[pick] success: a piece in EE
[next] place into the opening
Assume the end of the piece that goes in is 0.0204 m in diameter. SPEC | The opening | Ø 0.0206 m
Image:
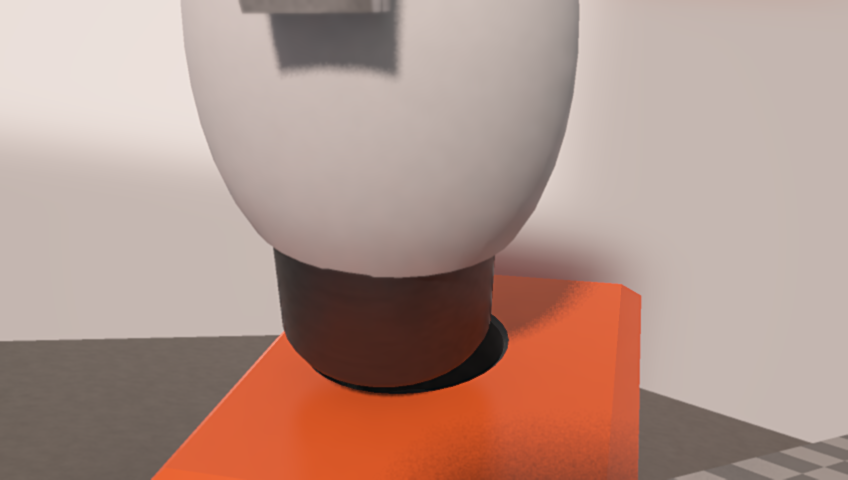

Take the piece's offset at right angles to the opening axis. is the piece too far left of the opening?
yes
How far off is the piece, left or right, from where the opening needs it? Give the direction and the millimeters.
1.8 mm left
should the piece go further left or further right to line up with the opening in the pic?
further right
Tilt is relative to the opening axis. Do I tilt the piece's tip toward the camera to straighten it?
Yes.
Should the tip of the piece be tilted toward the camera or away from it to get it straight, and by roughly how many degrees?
Toward the camera, 13°
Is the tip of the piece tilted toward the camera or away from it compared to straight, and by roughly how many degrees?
Away from the camera, 13°
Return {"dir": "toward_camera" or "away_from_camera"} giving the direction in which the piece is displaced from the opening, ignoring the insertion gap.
{"dir": "toward_camera"}
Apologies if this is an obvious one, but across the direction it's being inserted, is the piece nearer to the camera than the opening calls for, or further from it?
nearer
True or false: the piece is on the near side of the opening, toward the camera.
True
